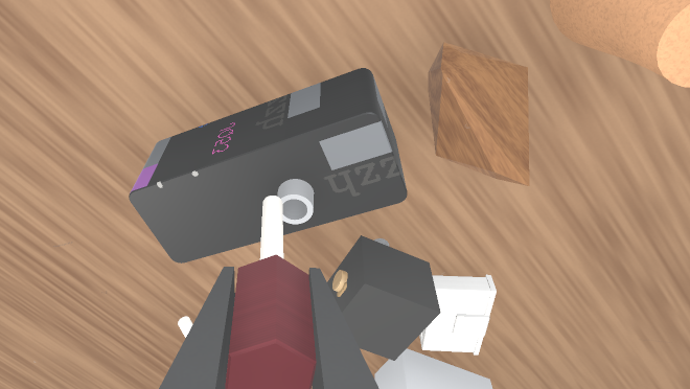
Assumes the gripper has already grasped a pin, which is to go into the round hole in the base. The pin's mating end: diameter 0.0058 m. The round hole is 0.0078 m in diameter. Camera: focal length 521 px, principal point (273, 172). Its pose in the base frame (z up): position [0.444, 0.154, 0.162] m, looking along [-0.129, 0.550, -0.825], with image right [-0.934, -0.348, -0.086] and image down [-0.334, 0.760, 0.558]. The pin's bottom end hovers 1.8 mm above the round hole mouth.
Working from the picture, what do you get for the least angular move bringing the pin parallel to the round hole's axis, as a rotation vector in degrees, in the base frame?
[-9, 2, 0]

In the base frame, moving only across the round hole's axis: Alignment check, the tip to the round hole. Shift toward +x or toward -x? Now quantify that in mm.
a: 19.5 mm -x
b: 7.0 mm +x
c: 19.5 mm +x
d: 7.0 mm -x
d

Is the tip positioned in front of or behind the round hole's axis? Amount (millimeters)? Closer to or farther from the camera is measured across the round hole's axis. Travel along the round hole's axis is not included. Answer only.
In front, 2.6 mm

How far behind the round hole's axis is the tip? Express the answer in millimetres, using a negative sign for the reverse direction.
-2.6

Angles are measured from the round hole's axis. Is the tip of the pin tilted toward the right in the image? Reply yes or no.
no

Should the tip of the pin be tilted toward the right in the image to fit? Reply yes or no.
yes

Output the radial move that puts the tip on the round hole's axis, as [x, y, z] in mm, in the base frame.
[-7.0, 0.7, 0.0]

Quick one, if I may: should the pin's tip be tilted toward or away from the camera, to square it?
Toward

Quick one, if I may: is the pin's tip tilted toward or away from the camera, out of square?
Away

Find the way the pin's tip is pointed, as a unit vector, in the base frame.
[0.03, 0.15, -0.99]

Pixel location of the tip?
(272, 204)

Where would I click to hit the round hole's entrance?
(294, 209)

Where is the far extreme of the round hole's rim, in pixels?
(293, 219)

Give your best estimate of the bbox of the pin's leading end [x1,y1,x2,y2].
[262, 195, 282, 212]

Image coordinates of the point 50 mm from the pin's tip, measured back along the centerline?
(270, 324)

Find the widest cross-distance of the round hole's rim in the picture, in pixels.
26 px

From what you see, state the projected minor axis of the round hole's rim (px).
21 px

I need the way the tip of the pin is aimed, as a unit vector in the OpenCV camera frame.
[0.01, -0.44, 0.90]

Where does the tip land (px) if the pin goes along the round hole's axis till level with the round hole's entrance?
(273, 200)
